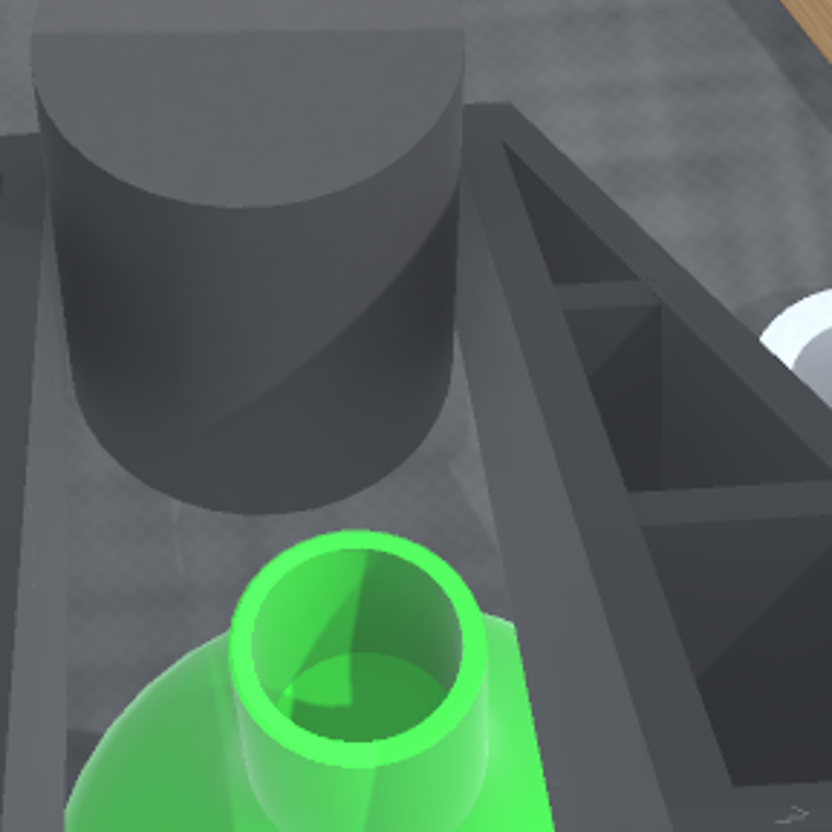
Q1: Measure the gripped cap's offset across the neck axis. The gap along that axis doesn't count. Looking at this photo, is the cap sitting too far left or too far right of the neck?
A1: It's sitting too far left.

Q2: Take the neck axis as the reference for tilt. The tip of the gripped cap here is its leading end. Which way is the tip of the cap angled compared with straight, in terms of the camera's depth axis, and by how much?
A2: Toward the camera, 4°

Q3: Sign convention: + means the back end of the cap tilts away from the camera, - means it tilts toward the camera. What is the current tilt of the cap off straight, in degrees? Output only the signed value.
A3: +4

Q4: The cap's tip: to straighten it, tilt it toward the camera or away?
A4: Away, by 4°.

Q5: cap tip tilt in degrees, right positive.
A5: -3

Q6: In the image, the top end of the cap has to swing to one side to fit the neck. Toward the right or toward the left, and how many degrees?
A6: Toward the left, 3°
